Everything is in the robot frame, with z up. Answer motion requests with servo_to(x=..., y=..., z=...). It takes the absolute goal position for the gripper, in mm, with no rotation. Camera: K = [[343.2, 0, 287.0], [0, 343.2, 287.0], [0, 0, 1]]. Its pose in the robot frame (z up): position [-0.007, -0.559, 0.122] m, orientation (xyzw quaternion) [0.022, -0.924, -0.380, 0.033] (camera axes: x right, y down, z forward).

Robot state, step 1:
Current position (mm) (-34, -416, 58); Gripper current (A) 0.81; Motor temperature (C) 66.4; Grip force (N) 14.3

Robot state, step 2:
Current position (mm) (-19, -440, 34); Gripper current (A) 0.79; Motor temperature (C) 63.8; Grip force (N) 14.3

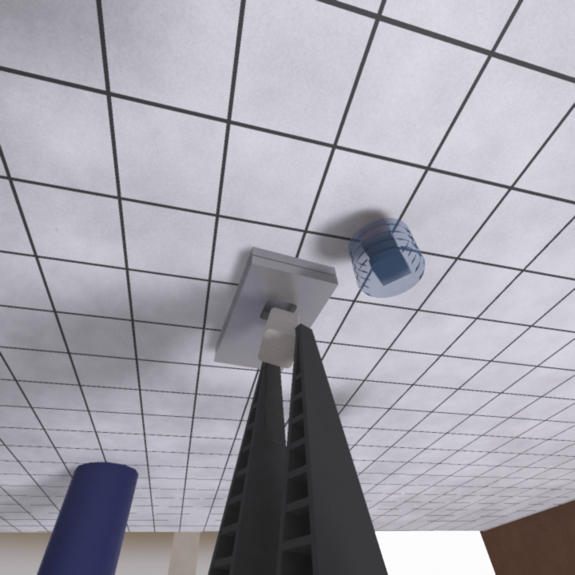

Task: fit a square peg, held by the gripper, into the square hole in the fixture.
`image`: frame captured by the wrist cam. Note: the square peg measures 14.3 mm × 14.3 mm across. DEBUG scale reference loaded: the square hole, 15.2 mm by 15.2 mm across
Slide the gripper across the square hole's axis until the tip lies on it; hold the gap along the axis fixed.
servo_to(x=-17, y=-442, z=34)

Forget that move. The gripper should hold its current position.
servo_to(x=-19, y=-440, z=34)

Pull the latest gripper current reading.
0.79 A
